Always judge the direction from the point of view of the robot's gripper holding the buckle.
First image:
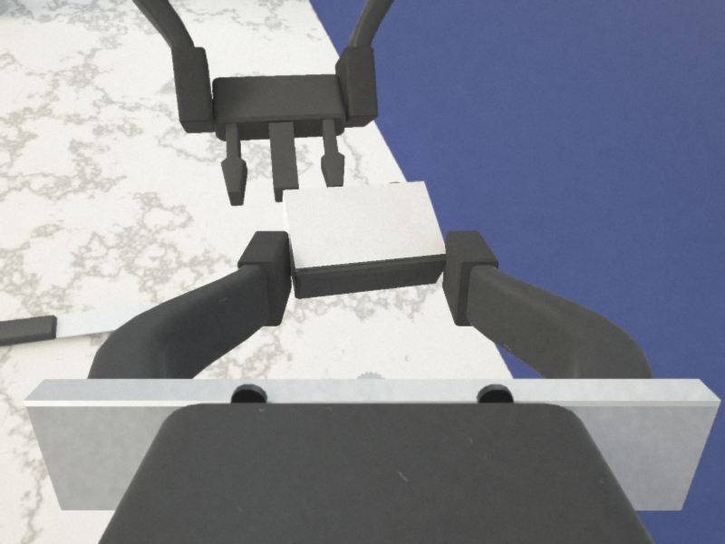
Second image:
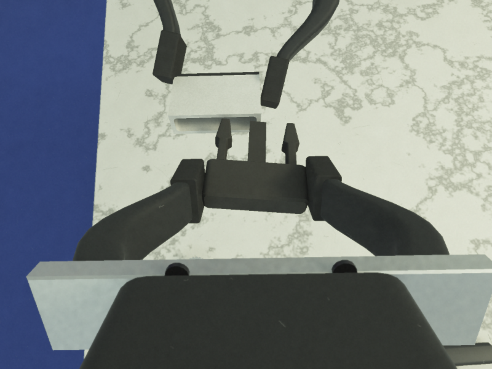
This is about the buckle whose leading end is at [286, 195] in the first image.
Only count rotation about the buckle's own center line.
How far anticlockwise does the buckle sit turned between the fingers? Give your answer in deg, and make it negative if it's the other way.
-4

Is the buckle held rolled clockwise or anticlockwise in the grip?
Clockwise

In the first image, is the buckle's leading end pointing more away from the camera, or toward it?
Toward
